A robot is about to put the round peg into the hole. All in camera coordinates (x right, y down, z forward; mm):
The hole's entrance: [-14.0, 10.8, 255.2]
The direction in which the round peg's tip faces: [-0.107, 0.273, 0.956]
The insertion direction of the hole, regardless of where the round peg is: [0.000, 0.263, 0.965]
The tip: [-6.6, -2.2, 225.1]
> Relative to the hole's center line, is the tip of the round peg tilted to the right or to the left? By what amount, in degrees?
Left, 6°
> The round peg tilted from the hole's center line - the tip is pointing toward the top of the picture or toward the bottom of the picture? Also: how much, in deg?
Down, 1°
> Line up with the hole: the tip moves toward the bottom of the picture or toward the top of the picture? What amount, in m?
Down, 0.0046 m
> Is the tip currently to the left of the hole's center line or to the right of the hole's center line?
Right
